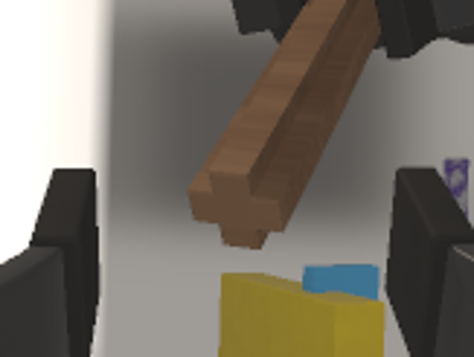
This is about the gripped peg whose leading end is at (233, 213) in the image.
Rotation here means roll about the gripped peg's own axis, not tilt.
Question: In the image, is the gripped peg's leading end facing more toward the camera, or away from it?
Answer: Toward

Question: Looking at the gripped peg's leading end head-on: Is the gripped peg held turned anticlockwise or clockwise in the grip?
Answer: Clockwise

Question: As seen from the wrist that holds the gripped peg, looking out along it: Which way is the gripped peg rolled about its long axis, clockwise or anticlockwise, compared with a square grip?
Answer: Anticlockwise
